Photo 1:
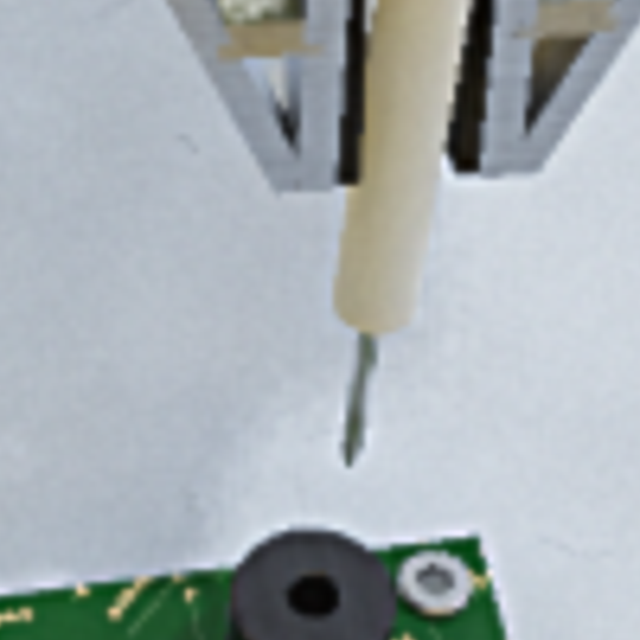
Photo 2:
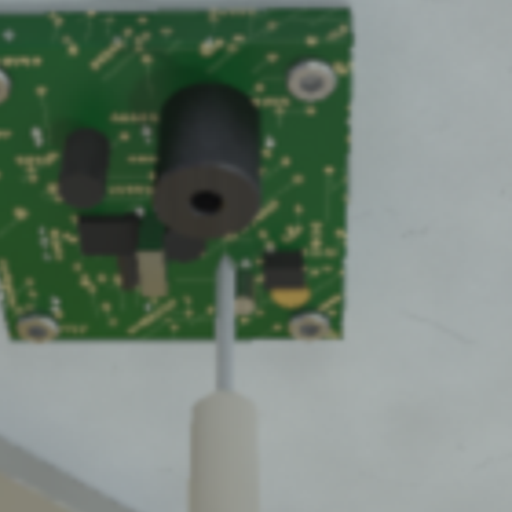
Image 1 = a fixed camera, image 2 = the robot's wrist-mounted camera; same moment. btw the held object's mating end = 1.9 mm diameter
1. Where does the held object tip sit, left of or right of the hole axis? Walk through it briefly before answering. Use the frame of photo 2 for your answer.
Tip at (225, 254), hole at (206, 203)
Gap along the axis ≈ 12.2 mm
Pushed straight in, it lands at (227, 179)
Its miss has a component of 20.3 px right
Scale that way ≈ 8.1 px/mm
Offset = 20.3 / 8.1 = 2.5 mm
Answer: Right
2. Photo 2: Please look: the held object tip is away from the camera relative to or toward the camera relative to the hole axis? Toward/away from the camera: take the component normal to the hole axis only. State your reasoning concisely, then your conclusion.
Photo 2: tip at (225, 254), hole at (206, 203)
Photo 1: tip at (348, 467), hole at (313, 595)
Let g be the gap along the axis, d the offset away from photo 2's camera, and s the offset to the right in photo 2
s ≈ 2.5 mm
In photo 2 it looks 5.7 mm out along the axis: 0.72 g + 0.7 d - 0.01 s = 5.7
In photo 1 it looks 10.6 mm out along the axis: 0.53 g - 0.82 d + 0.2 s = 10.6
Solving: g = 12.2 mm, d = -4.4 mm
Answer: Toward
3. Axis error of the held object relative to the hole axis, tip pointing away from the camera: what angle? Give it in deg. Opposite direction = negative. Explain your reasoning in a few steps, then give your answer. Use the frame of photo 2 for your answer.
Tip at (225, 254)
30 mm back along its center line: (224, 481)
If it were straight, that would be at (218, 487)
The difference has a component of 6.2 px toward the camera
At about 5.8 px/mm, that's 6.2 / 5.8 = 1.1 mm
Its tail end leans asin(1.1 / 30) = 2° that way, so its tip points away from the camera
Answer: 2
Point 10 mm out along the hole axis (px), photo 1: (322, 529)
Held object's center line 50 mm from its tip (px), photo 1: (411, 64)
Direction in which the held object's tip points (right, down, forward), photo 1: [-0.04, 0.63, 0.77]
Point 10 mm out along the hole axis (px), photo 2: (203, 264)
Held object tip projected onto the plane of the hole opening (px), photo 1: (336, 549)
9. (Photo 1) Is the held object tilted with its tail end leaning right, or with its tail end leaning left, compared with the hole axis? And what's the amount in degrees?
0°
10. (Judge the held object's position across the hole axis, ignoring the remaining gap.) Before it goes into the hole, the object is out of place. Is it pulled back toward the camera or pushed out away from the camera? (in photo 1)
Pushed out
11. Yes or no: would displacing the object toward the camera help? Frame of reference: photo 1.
Yes
